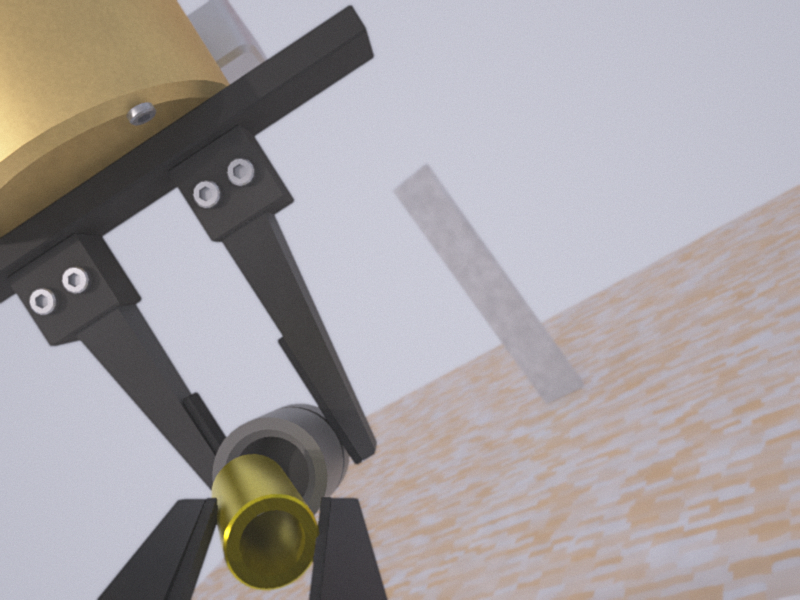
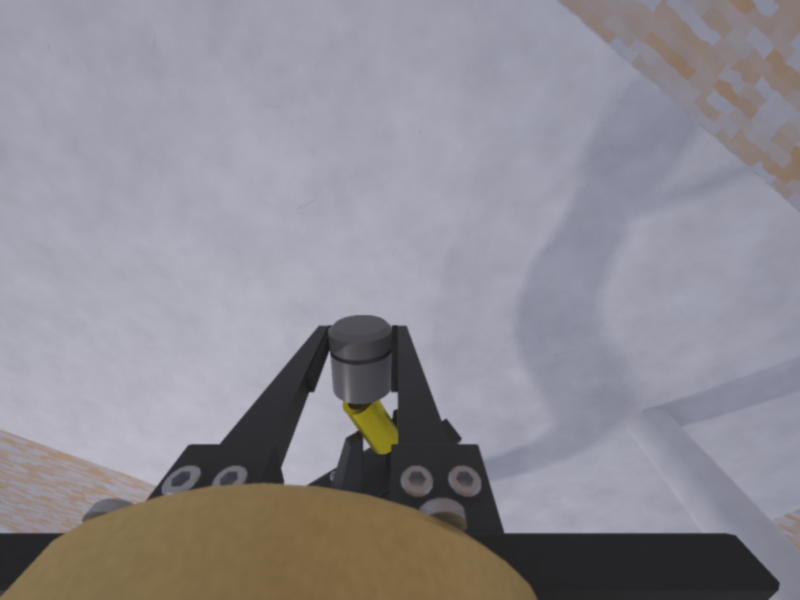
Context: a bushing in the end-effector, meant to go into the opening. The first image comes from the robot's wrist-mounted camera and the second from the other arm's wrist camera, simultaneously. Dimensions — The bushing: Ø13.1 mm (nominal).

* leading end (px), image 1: (250, 492)
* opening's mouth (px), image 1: (269, 476)
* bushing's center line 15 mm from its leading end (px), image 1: (261, 517)
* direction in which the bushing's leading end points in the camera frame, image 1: [-0.32, 0.01, 0.95]
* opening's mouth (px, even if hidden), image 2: (362, 384)
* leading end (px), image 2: (358, 399)
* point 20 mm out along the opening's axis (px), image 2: (364, 429)
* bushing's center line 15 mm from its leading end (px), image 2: (374, 422)
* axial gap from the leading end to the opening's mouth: 6.4 mm
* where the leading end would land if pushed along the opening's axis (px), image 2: (357, 384)
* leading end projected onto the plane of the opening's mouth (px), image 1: (261, 483)
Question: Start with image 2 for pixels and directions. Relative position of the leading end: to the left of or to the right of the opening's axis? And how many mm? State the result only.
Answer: 1.8 mm left
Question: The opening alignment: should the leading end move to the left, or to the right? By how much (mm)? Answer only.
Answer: 1.8 mm right
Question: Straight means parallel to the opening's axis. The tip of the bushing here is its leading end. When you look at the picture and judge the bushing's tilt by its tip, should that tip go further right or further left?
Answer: The tip should go further right.
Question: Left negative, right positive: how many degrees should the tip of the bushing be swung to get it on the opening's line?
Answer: 22.1°
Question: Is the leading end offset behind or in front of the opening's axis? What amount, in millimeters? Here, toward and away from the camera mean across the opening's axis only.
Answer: 0.6 mm behind
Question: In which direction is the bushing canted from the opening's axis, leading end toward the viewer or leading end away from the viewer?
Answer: toward
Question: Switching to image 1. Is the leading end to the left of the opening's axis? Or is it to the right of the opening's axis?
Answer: left
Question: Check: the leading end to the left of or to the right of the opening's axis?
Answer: left
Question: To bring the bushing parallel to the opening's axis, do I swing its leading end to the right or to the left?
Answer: right
